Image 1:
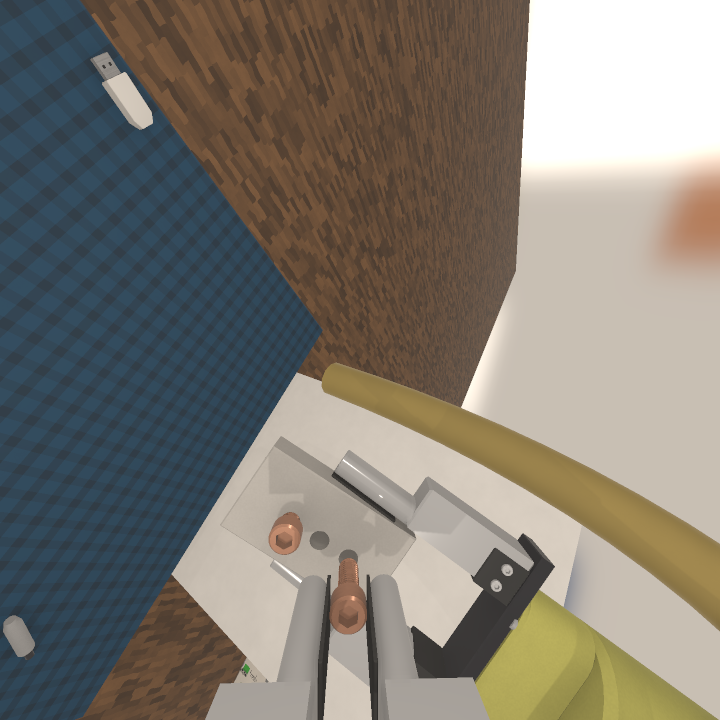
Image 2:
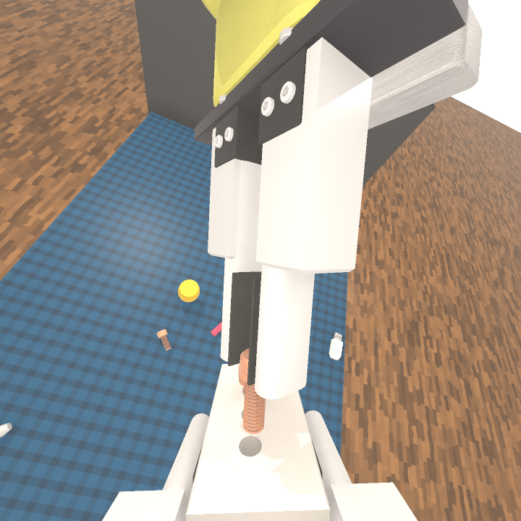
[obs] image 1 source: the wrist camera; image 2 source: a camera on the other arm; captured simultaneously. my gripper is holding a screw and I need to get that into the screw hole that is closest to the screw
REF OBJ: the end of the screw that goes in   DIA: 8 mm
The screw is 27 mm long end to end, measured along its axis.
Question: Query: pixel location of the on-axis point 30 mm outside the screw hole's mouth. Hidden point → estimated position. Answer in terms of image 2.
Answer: (249, 369)
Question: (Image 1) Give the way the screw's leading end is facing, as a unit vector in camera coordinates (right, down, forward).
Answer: [-0.03, 0.04, 1.00]
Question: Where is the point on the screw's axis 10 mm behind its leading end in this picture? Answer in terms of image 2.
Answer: (255, 399)
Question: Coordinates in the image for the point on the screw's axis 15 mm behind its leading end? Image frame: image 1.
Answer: (348, 591)
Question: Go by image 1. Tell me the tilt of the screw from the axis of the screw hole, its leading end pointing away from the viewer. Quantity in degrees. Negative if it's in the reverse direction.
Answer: 5
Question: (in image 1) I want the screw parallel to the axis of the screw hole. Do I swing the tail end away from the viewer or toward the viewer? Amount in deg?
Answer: 5 deg away
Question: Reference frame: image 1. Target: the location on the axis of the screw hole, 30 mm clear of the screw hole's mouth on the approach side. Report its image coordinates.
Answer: (348, 616)
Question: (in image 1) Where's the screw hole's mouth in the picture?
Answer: (348, 558)
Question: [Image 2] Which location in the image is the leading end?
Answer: (253, 425)
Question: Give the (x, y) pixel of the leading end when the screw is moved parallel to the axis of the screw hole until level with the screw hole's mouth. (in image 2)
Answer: (253, 443)
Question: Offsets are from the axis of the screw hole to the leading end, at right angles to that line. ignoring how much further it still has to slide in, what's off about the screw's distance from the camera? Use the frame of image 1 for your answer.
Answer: it's too close
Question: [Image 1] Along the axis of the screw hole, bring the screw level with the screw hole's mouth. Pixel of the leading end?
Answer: (348, 555)
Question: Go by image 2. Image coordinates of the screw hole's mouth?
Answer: (250, 445)
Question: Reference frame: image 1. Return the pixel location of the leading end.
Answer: (348, 567)
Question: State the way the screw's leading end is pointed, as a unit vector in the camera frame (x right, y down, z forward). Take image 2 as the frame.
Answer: [-0.06, 0.99, 0.08]
